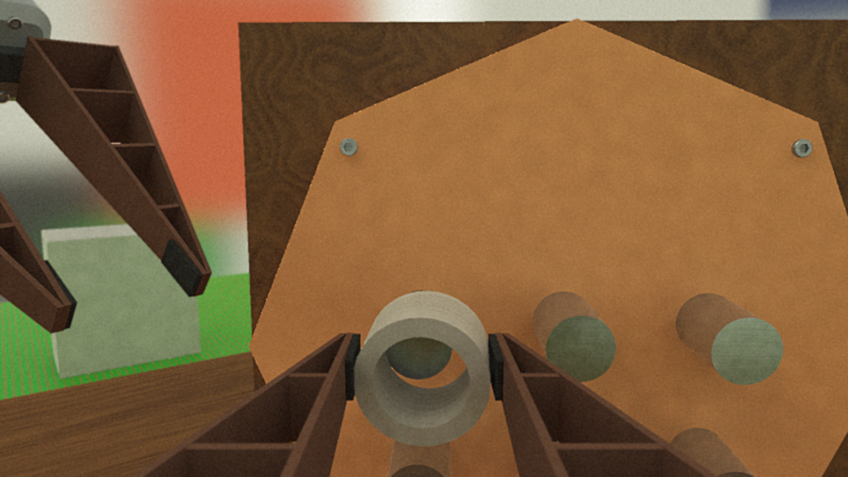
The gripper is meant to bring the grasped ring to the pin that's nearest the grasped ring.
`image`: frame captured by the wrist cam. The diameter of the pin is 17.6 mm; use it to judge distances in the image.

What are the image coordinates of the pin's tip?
(417, 346)
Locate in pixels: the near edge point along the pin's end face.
(421, 313)
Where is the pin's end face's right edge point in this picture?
(452, 350)
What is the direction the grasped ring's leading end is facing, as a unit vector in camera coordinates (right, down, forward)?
[0.08, -0.20, 0.98]
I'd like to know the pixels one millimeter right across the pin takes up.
3.9
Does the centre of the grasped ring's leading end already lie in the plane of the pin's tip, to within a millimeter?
yes
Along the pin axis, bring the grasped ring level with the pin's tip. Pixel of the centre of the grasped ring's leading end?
(427, 347)
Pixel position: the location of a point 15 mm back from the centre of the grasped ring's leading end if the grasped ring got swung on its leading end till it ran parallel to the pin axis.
(425, 370)
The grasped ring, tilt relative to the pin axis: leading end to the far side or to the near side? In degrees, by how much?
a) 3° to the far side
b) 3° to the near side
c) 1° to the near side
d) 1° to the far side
b
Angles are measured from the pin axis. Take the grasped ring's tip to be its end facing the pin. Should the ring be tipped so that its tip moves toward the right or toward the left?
Its tip should move toward the left.
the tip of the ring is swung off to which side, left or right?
right
